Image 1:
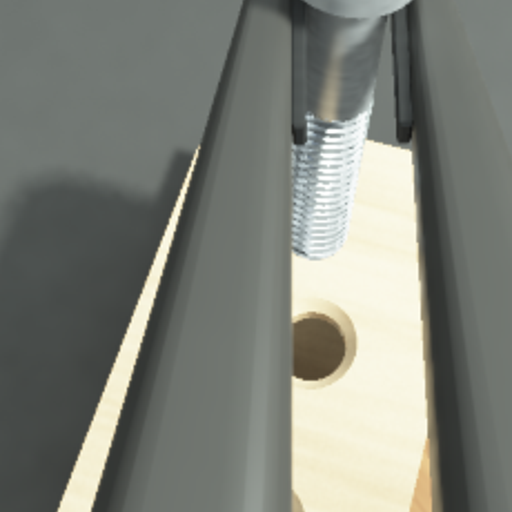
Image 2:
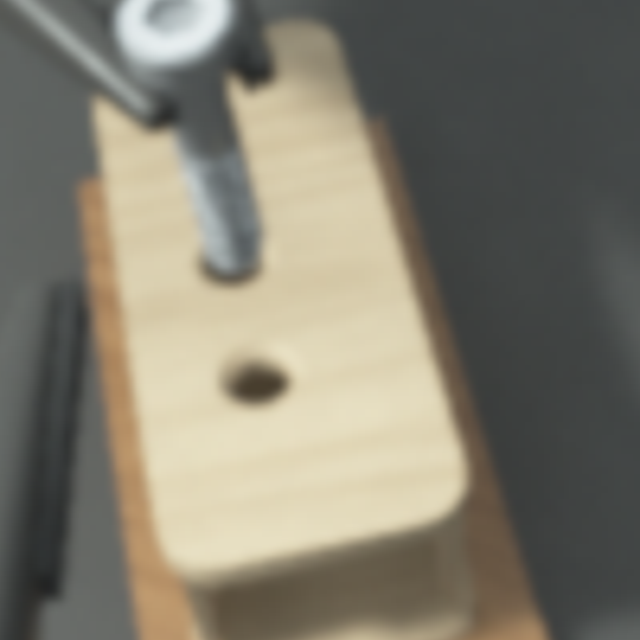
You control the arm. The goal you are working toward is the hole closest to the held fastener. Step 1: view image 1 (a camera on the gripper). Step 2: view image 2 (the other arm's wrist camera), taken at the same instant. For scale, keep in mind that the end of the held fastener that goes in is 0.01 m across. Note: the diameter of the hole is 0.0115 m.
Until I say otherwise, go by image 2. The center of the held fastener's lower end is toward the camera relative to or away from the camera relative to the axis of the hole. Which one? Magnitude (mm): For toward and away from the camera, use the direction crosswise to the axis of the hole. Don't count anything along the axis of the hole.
Toward, 4.4 mm
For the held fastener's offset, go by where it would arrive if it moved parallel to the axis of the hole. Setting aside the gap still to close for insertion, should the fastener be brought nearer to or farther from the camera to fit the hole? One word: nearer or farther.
farther
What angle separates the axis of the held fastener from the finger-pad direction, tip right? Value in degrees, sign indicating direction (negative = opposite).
5
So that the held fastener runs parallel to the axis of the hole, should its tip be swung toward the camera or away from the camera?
Toward
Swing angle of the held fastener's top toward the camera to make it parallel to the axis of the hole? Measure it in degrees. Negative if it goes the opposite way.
-13
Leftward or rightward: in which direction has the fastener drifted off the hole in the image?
Rightward
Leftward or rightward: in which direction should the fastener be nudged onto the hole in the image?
Leftward
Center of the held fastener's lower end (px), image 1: (312, 232)
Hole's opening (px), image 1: (311, 342)
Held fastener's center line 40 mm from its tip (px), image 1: (341, 39)
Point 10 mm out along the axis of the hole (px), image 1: (310, 322)
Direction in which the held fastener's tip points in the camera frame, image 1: [-0.11, 0.70, 0.70]
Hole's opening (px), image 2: (259, 374)
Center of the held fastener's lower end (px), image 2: (236, 246)
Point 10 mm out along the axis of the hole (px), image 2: (251, 336)
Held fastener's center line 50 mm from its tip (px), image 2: (184, 51)
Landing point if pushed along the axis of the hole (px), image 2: (267, 392)
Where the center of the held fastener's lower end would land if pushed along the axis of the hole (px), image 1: (314, 315)
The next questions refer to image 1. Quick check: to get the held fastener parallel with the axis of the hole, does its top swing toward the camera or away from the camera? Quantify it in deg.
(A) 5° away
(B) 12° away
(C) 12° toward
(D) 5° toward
C
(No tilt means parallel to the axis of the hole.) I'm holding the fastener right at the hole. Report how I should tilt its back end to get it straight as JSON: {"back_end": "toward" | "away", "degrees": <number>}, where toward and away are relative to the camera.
{"back_end": "toward", "degrees": 12}
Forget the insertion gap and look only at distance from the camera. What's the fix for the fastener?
Move it toward the camera.
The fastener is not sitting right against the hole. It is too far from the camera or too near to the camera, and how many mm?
Too far from the camera, by 4.4 mm.
